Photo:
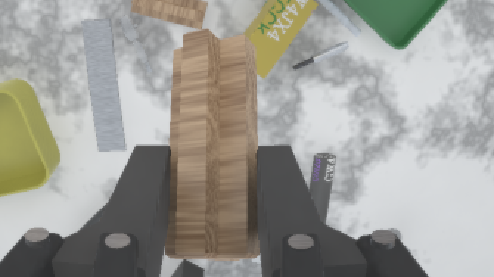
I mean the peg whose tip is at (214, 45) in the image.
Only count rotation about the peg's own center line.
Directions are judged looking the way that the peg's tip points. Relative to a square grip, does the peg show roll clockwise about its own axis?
no

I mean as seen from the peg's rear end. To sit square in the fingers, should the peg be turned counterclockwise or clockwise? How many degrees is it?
26° clockwise

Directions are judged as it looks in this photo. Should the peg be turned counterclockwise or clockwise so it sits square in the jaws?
clockwise
